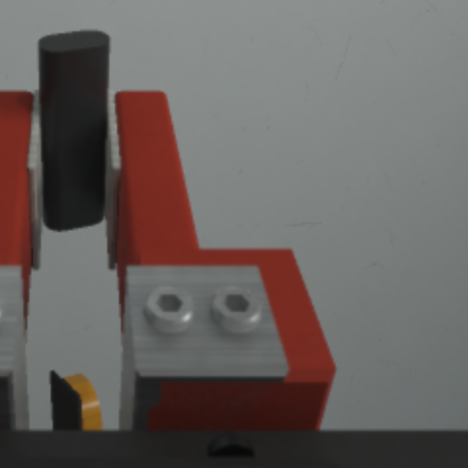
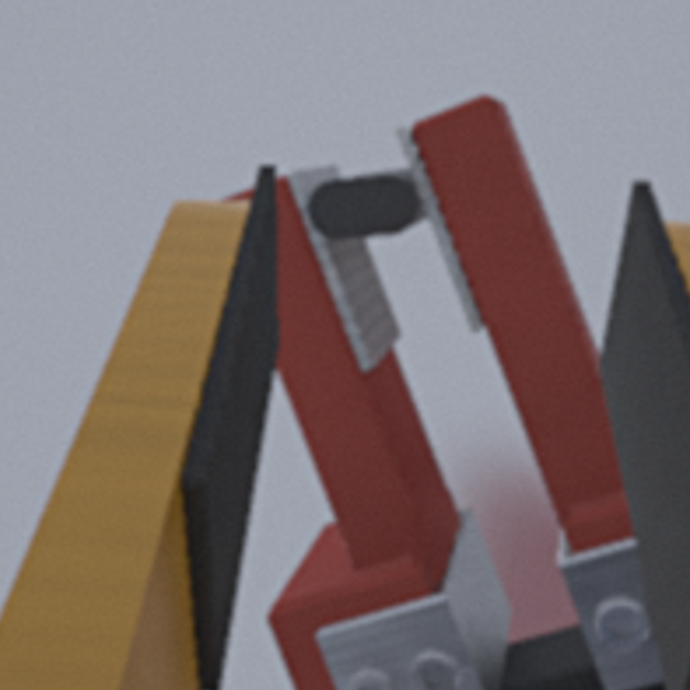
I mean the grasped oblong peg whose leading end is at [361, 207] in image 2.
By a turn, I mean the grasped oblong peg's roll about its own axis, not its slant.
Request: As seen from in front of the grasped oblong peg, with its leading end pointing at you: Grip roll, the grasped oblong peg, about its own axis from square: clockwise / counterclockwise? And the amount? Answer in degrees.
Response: clockwise, 17°
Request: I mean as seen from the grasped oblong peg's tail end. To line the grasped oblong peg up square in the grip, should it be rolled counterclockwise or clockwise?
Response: clockwise
